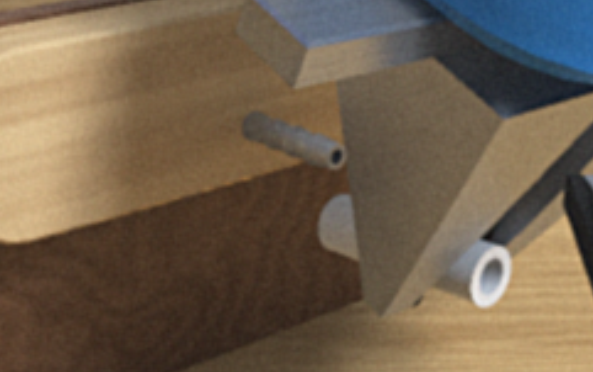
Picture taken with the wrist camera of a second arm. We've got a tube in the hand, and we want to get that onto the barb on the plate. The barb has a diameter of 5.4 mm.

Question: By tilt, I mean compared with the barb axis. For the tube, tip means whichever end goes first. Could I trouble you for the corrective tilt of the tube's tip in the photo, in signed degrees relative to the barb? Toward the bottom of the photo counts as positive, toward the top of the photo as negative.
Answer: -2°
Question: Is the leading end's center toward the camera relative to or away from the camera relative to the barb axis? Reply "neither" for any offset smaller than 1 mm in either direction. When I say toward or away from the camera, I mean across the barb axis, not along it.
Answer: Away
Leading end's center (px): (337, 221)
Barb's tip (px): (336, 156)
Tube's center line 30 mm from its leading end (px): (478, 272)
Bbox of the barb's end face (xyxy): [327, 144, 345, 169]
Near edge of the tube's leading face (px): (319, 215)
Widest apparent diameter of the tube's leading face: 57 px
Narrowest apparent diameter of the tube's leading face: 37 px
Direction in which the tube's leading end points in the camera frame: [-0.65, -0.18, 0.74]
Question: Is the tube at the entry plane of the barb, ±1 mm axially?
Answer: Yes
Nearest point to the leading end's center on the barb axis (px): (339, 157)
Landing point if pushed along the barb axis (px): (334, 220)
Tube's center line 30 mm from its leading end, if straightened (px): (474, 279)
